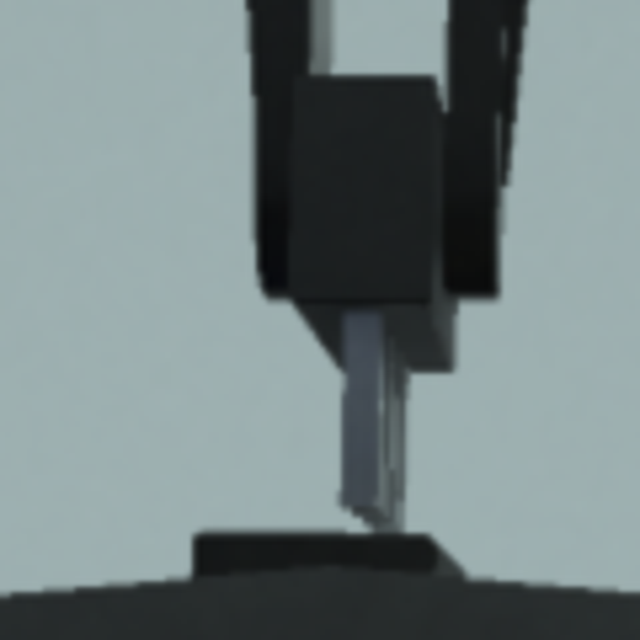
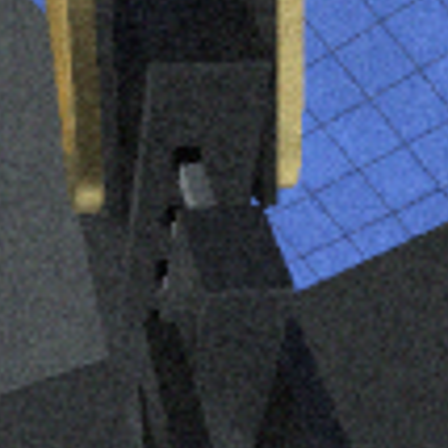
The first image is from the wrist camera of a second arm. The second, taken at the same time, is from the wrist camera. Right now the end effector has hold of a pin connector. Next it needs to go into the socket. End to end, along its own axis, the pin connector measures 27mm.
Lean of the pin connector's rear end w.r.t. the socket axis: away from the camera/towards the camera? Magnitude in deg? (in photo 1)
0 degrees
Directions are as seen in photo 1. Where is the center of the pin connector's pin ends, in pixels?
(375, 521)
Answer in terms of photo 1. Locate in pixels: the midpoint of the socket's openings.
(372, 551)
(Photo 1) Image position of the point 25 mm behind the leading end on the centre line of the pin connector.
(384, 162)
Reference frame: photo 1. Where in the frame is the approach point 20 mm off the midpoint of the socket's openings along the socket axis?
(379, 263)
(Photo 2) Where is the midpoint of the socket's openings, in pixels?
(175, 245)
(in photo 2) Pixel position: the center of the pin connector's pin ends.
(177, 257)
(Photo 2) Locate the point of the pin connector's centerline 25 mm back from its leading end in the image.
(220, 404)
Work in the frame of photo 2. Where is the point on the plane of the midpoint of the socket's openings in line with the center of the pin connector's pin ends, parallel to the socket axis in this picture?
(173, 246)
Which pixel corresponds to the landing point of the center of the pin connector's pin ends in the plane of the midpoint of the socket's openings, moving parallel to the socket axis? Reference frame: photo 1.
(374, 552)
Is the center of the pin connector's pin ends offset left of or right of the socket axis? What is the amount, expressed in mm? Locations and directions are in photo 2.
left, 0.2 mm
